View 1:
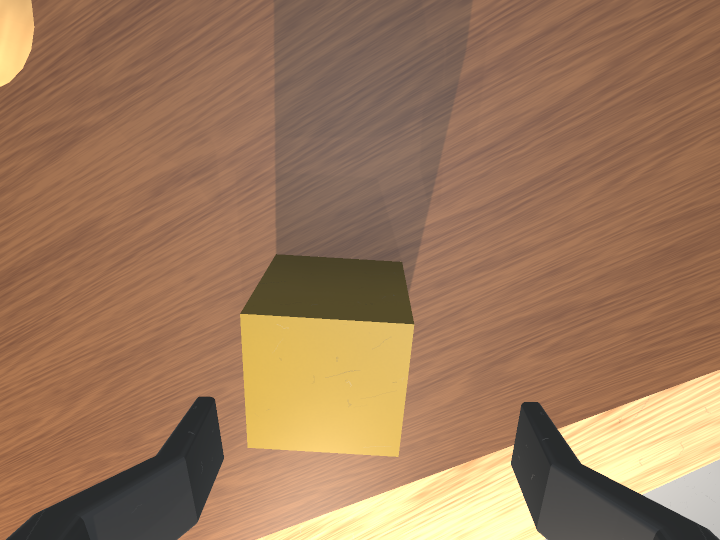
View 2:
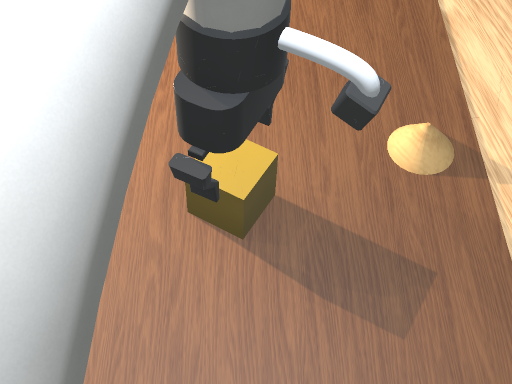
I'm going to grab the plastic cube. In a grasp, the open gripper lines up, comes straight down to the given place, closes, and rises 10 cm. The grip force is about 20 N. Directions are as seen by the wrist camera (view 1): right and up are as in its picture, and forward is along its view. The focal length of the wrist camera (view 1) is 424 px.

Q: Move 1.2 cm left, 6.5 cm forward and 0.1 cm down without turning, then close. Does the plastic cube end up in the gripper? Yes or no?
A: Yes
